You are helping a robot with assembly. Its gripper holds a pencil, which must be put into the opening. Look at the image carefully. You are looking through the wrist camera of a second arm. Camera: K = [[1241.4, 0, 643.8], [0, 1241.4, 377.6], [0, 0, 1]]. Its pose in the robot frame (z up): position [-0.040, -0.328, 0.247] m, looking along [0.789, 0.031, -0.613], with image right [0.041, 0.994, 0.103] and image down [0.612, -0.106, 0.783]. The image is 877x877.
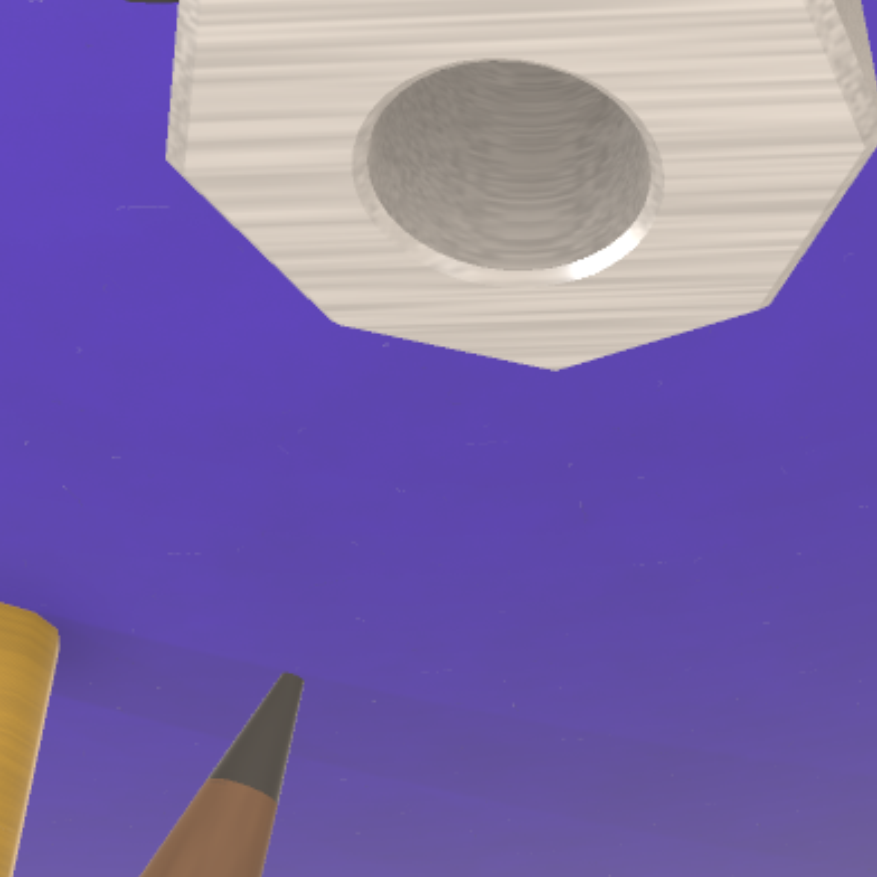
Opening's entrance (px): [509, 184]
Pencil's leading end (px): [293, 678]
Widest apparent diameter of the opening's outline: 286 px
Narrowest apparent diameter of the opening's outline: 207 px
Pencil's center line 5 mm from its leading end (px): [246, 782]
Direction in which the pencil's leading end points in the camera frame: [0.24, -0.78, 0.58]
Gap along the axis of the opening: 33 mm
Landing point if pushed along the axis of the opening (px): [379, 177]
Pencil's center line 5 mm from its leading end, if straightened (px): [274, 785]
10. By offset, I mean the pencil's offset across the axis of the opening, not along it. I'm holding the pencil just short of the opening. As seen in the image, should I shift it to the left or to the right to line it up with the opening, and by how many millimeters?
To the right, 8 mm
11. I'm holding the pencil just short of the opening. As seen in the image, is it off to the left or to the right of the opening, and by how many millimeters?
To the left, 8 mm
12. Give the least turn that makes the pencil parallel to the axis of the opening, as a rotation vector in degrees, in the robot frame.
[-15, 0, 0]
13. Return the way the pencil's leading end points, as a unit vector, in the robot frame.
[-0.01, 0.34, -0.94]
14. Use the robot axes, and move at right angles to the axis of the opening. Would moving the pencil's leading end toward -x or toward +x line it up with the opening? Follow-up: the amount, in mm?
+x, 1 mm
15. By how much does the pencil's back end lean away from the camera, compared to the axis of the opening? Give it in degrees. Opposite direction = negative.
4
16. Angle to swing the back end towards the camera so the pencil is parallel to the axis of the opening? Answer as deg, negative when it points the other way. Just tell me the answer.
4
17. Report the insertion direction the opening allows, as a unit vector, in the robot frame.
[0.00, 0.09, -1.00]
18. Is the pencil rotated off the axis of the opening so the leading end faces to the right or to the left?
Right
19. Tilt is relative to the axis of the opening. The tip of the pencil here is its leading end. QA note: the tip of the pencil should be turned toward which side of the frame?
Left
